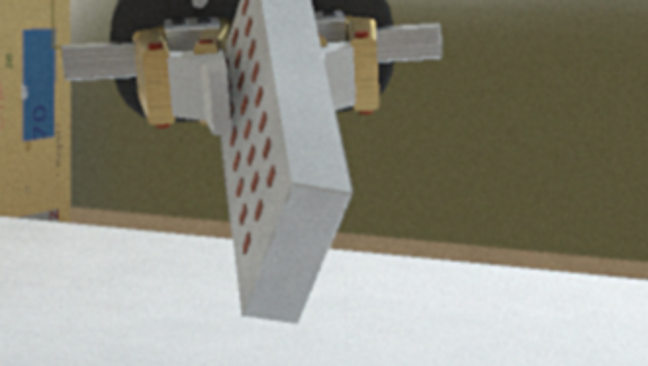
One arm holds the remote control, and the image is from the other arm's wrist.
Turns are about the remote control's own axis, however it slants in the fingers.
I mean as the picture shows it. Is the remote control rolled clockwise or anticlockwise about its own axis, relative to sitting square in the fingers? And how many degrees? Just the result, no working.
18.5 degrees clockwise

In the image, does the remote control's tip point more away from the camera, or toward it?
Toward

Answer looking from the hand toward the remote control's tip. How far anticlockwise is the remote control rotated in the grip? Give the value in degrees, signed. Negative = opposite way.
18.5
